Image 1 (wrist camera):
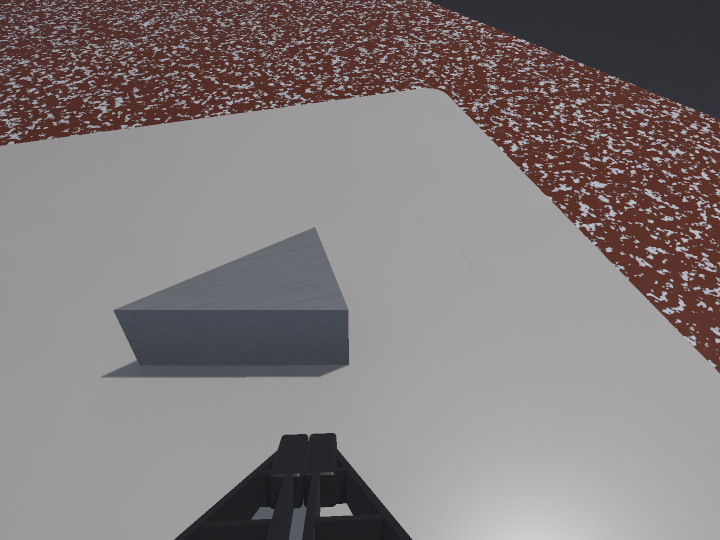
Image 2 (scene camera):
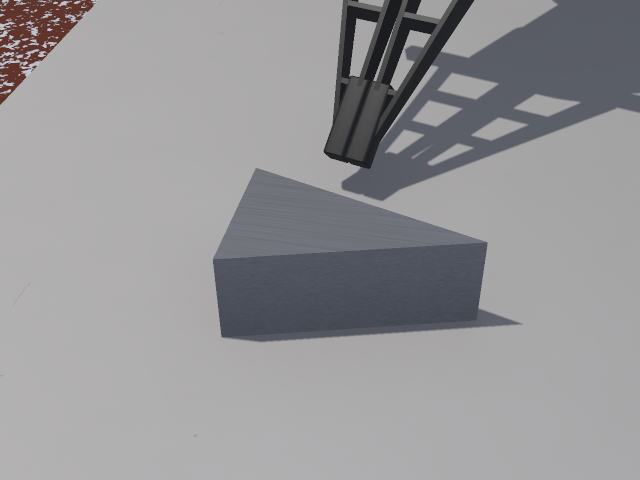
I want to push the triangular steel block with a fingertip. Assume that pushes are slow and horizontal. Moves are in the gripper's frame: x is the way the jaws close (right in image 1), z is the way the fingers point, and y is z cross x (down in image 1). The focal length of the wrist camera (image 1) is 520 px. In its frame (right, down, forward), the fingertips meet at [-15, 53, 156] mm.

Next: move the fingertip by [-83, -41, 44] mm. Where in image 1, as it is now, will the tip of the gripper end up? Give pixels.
[92, 305]

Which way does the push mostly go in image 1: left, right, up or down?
left

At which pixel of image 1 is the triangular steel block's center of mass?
[267, 308]

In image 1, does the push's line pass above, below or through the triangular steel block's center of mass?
Below it

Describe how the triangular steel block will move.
It slides, and turns clockwise by about 15° (seen from above).
